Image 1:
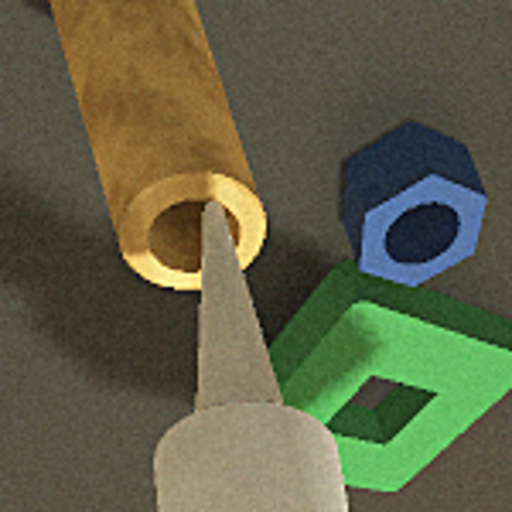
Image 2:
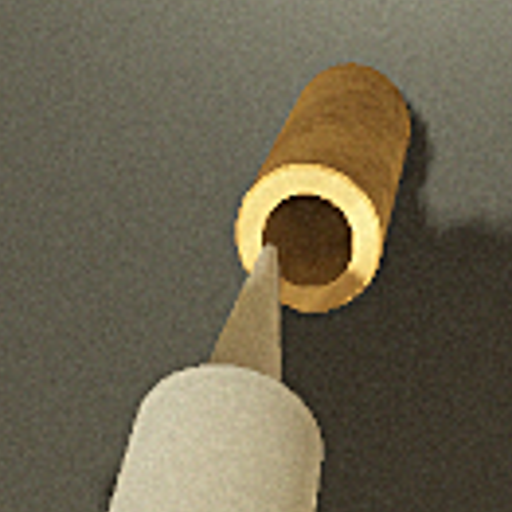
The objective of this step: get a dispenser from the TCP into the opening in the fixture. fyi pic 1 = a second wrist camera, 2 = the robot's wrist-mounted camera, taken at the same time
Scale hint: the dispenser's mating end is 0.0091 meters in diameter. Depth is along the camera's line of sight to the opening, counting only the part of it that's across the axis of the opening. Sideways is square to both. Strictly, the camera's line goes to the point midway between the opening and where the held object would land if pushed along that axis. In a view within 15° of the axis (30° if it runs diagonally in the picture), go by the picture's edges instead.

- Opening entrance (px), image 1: [194, 237]
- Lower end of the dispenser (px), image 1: [213, 208]
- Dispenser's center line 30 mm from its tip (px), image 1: [247, 456]
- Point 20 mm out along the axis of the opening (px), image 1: [245, 401]
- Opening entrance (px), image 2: [307, 242]
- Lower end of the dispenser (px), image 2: [269, 253]
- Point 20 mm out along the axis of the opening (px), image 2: [276, 325]
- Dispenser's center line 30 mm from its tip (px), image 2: [230, 438]
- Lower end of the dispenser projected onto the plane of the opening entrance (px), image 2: [269, 252]
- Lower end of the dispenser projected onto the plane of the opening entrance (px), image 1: [212, 206]

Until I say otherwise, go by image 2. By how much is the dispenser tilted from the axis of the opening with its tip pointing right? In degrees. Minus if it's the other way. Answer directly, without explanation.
-6

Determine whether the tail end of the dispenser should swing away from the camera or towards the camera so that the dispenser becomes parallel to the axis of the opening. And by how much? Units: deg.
Towards, 7 degrees

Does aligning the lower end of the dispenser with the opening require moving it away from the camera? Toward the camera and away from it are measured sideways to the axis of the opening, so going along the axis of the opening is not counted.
No
